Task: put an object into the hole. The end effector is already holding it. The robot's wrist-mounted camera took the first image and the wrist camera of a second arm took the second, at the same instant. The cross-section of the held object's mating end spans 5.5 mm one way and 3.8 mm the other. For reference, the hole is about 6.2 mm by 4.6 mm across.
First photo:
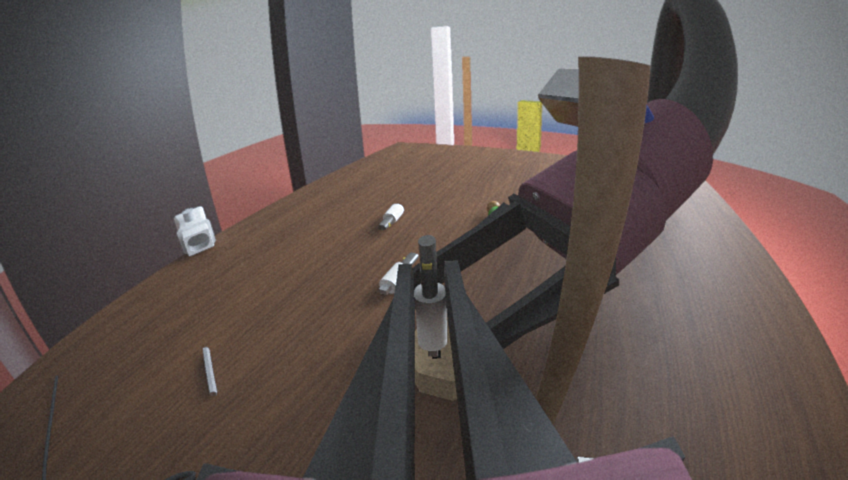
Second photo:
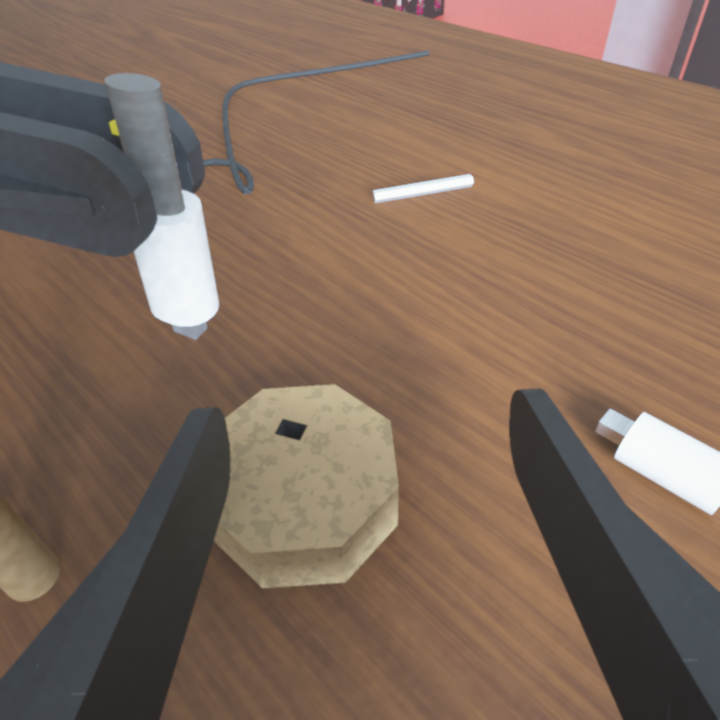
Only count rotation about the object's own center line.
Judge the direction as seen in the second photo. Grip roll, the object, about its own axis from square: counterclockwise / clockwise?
clockwise
